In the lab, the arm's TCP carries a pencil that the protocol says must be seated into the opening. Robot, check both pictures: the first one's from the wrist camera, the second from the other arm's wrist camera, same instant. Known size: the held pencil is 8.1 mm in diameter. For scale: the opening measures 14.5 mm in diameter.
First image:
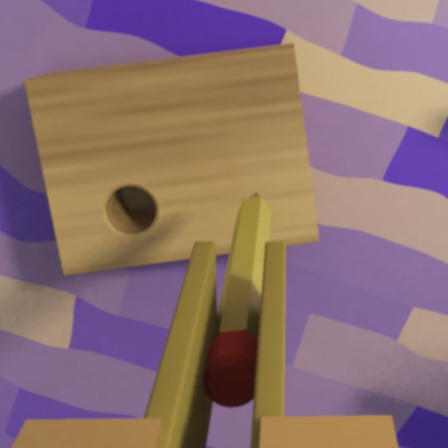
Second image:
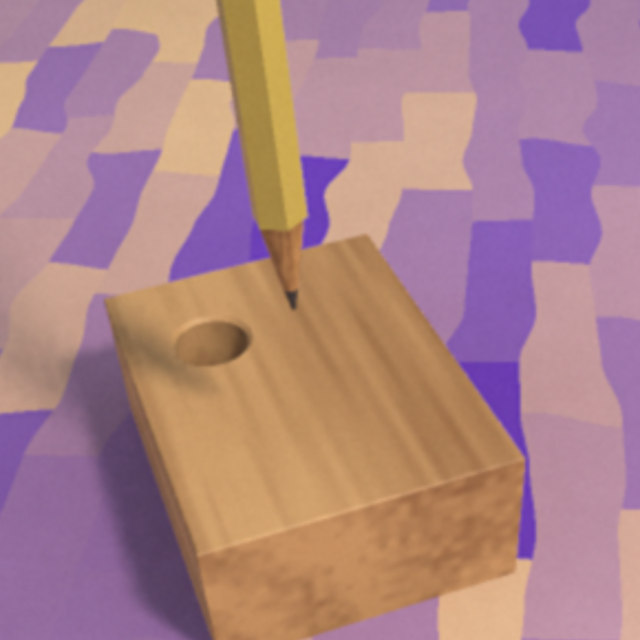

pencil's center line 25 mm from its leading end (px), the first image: [252, 223]
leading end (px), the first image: [256, 194]
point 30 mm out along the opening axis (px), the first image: [108, 239]
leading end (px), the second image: [293, 308]
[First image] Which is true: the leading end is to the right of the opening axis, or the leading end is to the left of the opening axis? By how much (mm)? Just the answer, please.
37.9 mm right
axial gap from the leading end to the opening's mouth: 31.0 mm
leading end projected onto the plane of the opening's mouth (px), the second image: [309, 458]
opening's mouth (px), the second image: [210, 340]
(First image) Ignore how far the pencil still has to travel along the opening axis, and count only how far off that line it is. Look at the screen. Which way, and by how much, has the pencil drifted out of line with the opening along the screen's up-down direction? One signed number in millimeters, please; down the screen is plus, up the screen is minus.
-11.4 mm
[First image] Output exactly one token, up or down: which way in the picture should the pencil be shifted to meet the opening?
down
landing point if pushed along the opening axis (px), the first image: [260, 170]
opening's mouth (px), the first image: [130, 211]
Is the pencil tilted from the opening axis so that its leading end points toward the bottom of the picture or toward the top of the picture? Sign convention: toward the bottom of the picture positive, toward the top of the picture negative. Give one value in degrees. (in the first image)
-2
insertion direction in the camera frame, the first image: [-0.07, -0.22, 0.97]
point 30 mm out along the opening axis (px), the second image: [187, 200]
